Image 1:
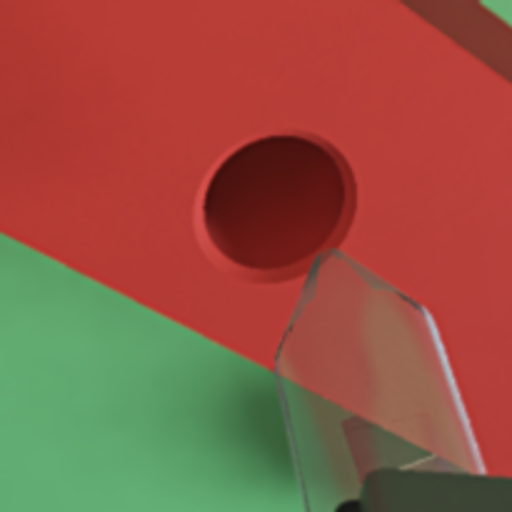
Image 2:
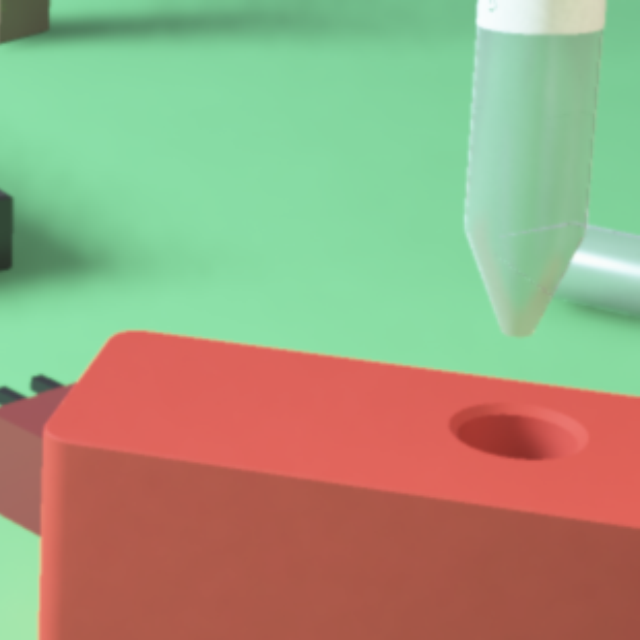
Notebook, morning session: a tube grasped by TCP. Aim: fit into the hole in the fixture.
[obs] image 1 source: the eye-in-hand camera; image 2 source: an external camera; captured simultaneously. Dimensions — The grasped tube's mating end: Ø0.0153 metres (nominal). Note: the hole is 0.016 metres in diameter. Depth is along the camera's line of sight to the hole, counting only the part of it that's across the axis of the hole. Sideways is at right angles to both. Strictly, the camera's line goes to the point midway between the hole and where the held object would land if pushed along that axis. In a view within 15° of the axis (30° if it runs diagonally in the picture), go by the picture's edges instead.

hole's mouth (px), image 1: [275, 210]
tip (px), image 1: [330, 265]
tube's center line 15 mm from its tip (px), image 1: [357, 365]
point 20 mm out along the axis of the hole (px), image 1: [307, 310]
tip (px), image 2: [517, 333]
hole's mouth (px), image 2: [518, 430]
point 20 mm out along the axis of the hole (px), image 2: [535, 290]
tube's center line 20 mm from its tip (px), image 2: [528, 181]
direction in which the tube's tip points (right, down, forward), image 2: [0.01, 0.94, 0.34]
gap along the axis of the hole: 15 mm
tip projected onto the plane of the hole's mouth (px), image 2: [504, 439]
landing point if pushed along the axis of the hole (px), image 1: [303, 192]
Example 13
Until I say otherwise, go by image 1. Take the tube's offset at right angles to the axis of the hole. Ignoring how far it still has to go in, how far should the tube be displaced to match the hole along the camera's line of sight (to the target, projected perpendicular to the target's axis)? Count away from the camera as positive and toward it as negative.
+1 mm
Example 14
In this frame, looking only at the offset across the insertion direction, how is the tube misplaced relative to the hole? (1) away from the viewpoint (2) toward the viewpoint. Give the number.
2
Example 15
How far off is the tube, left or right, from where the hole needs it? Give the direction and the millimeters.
4 mm right
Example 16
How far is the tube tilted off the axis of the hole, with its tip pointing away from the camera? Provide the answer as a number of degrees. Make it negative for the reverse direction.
-6
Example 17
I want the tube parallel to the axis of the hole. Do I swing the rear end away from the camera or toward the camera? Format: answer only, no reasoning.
toward
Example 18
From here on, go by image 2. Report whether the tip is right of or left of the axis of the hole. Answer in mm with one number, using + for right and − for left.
-2
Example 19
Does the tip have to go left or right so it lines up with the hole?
right
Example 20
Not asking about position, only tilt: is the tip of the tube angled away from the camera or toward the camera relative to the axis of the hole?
toward
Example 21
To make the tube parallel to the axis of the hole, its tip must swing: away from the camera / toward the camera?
away
